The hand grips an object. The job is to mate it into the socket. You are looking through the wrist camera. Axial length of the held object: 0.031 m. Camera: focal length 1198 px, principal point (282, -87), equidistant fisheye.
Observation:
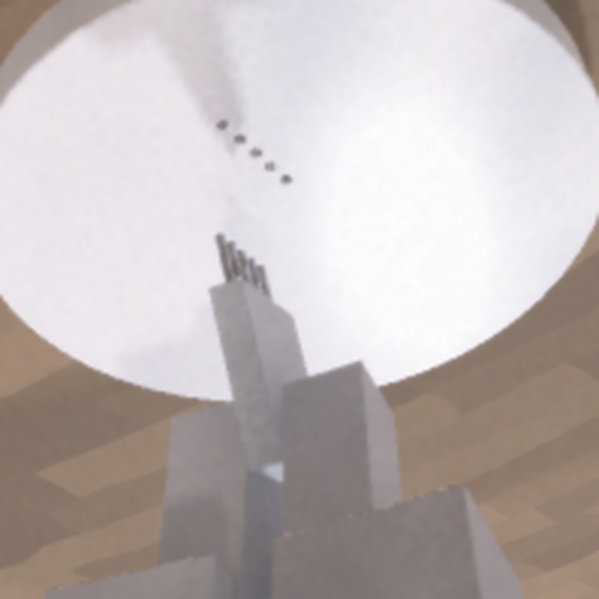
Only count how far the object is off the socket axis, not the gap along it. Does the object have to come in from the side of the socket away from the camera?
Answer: Yes

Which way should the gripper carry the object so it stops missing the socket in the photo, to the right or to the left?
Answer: It should carry it to the right.

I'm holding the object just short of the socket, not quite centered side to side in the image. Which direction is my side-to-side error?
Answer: Leftward.

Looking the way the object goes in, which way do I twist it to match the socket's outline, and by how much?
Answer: Counterclockwise, 13.1°

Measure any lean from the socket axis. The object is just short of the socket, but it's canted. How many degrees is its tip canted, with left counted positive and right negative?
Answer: +7.1°

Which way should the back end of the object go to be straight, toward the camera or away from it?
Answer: Toward the camera, by 16.8°.

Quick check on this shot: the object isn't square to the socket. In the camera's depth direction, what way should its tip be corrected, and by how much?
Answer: Away from the camera, 16.8°

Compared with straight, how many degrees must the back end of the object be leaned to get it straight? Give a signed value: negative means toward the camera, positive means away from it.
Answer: -16.8°
